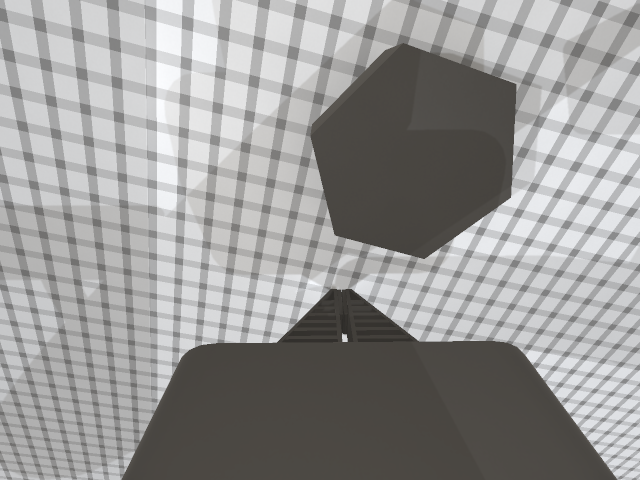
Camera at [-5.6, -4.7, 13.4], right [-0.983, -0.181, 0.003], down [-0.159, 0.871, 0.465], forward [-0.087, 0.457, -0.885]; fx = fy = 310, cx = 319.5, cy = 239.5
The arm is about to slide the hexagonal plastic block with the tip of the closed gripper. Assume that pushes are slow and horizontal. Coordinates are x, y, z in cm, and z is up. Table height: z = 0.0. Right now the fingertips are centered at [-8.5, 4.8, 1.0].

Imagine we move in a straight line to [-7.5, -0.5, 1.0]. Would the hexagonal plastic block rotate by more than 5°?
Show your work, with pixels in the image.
The push goes from [340, 299] to [344, 196].
In the image, it goes mostly up.
The center of mass is at [405, 158].
The push's line passes left of the center of mass.
Pushing up, left of the center of mass, turns it clockwise.
Answer: Yes.
